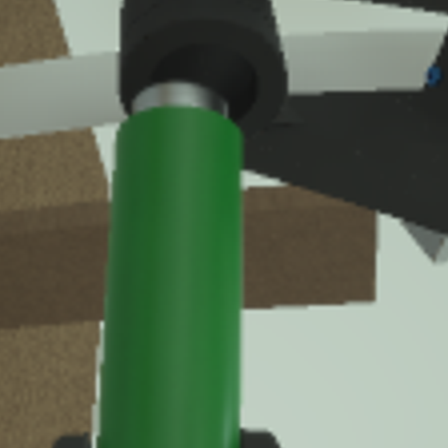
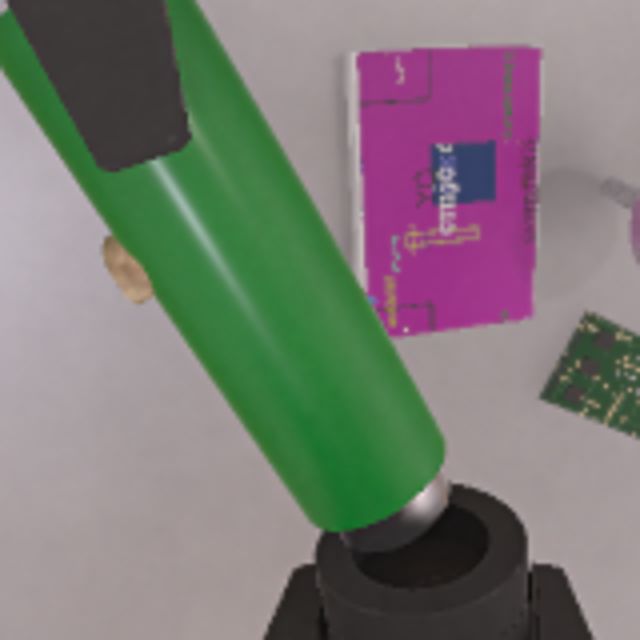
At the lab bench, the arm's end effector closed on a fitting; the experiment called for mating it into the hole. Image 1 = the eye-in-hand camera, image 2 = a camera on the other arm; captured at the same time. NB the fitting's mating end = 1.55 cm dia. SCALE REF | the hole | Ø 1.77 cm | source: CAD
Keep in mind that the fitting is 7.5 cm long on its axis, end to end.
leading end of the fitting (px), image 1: (180, 107)
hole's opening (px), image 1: (203, 88)
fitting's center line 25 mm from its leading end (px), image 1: (175, 243)
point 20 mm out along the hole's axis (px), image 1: (210, 163)
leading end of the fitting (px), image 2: (396, 511)
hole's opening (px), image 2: (420, 542)
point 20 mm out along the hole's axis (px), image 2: (404, 407)
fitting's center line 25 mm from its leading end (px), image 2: (301, 357)
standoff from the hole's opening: 2.7 mm
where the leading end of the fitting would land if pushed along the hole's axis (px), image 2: (398, 527)
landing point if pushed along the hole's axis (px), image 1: (179, 98)

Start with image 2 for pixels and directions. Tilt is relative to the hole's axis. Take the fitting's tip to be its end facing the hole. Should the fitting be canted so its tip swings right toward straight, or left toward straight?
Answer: Left

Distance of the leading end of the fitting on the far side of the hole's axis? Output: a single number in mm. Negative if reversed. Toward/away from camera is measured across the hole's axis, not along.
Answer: 3.6

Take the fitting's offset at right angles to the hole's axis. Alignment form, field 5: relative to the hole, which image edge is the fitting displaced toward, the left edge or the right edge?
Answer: Left edge
